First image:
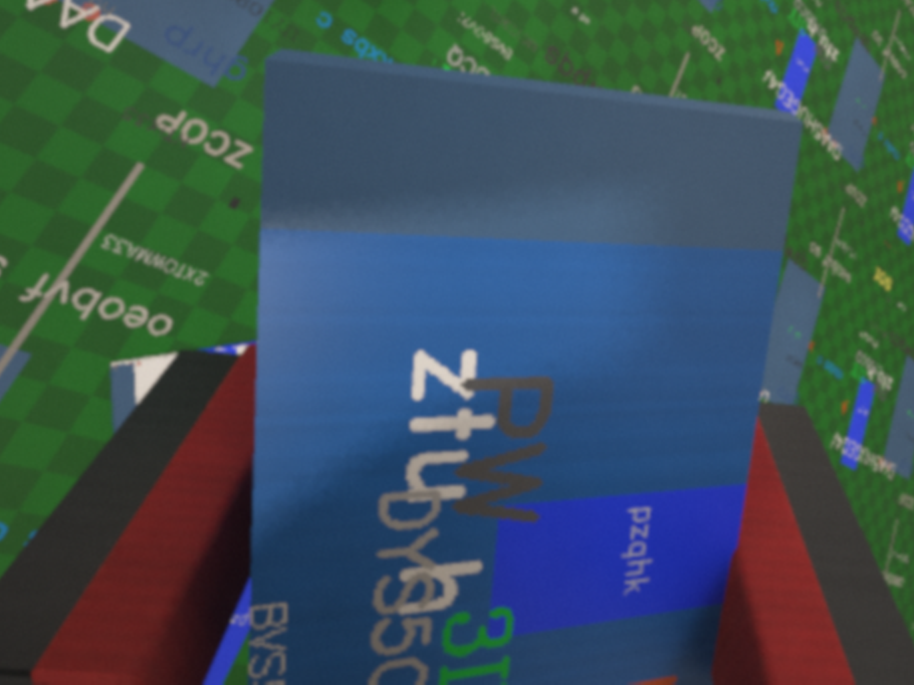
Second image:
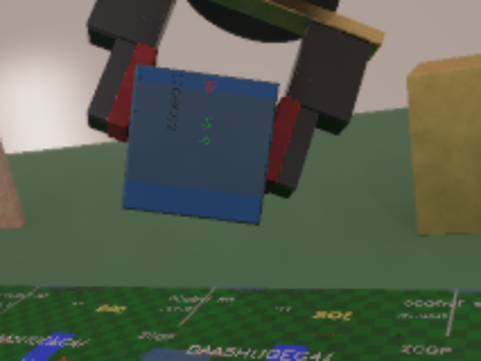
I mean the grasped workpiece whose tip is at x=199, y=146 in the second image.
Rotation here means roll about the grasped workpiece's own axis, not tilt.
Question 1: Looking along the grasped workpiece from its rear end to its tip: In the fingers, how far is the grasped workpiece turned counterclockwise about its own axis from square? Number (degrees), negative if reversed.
-13
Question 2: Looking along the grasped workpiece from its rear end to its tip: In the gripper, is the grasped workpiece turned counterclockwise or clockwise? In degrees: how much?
13° clockwise
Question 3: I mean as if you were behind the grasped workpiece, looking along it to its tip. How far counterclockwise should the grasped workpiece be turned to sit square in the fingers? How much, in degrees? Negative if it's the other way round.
13
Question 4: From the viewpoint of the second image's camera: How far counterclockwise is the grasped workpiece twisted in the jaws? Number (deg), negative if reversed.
13
